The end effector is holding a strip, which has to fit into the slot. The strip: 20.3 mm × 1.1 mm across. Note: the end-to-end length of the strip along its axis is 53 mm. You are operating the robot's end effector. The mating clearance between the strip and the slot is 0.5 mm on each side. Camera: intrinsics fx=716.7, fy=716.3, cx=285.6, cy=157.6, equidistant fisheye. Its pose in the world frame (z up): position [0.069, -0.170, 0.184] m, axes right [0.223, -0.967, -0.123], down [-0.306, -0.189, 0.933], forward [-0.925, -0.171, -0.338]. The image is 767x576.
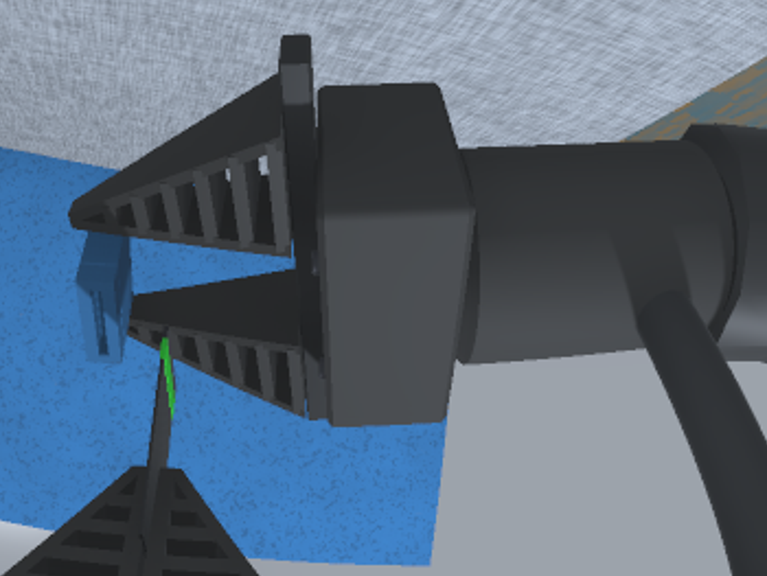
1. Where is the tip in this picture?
(170, 358)
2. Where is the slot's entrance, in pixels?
(99, 325)
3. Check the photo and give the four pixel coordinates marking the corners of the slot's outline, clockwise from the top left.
(90, 291), (100, 292), (107, 355), (98, 354)
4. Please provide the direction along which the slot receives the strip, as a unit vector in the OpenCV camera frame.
[-0.03, -0.57, 0.82]
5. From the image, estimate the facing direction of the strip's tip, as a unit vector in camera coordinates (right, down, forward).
[-0.04, -0.48, 0.88]
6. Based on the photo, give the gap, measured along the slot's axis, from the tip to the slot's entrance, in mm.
2 mm
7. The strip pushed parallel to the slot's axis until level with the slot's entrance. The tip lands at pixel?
(170, 352)
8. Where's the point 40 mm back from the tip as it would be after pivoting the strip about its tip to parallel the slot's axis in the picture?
(155, 513)
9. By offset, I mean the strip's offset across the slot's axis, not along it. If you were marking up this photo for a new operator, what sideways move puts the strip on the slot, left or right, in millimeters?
Left, 17 mm
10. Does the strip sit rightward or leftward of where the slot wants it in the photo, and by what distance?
Rightward, 17 mm
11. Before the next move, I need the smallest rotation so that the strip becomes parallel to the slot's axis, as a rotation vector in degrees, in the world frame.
[1, -6, -1]
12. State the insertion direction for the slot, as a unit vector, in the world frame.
[-0.59, 0.00, -0.81]
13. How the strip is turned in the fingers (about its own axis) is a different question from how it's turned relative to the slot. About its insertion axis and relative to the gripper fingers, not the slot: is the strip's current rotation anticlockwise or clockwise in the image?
anticlockwise
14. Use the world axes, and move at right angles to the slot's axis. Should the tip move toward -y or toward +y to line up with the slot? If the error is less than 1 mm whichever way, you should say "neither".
+y
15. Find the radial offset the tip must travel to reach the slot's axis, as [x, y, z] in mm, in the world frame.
[4.4, 17.1, -3.2]
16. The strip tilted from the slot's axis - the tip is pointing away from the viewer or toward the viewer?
away
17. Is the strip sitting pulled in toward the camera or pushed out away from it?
Pushed out away from the camera, 6 mm.
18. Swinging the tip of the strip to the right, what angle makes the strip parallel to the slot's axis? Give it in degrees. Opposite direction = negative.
-1
